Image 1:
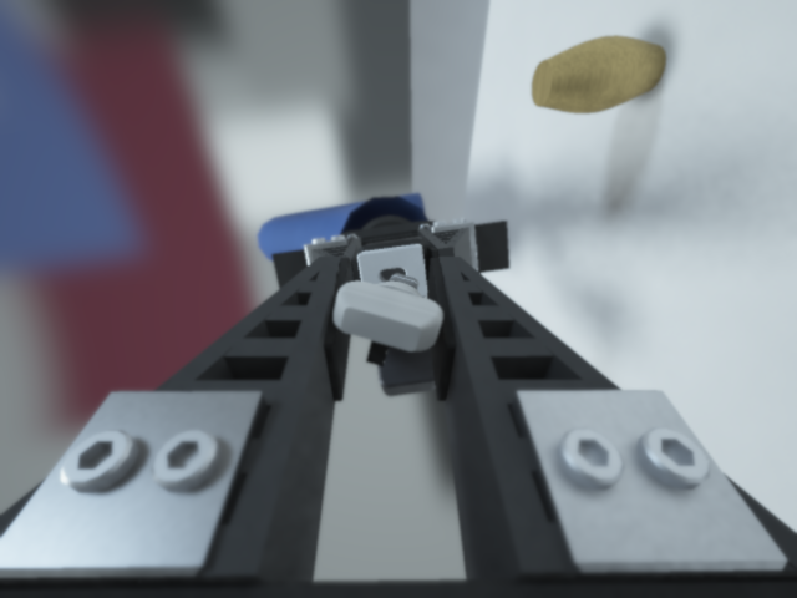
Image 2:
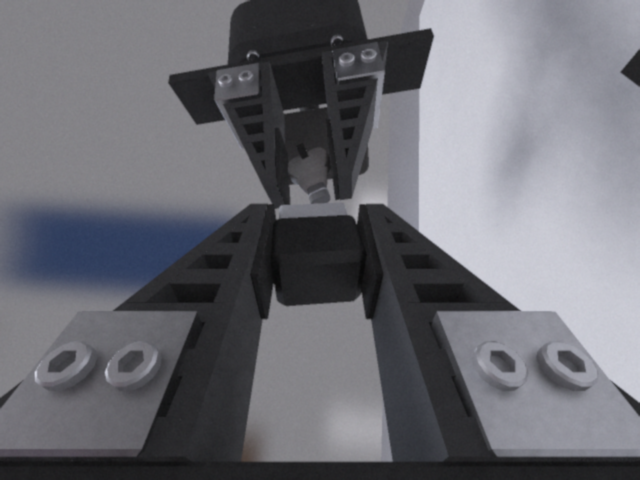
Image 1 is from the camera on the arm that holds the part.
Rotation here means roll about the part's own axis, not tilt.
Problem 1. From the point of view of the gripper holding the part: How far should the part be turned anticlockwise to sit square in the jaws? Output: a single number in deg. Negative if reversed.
+14
